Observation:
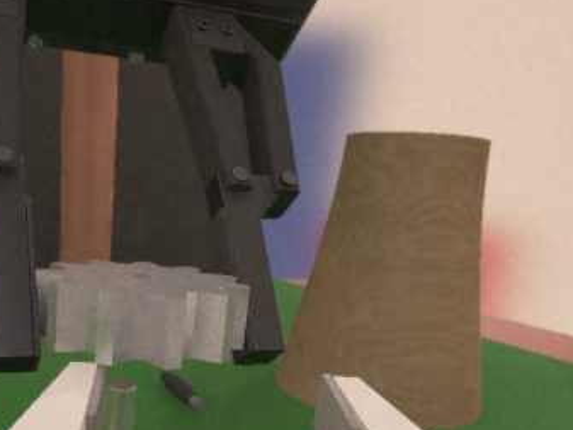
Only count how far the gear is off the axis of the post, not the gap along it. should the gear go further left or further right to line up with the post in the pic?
further left
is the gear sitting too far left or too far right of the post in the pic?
too far right
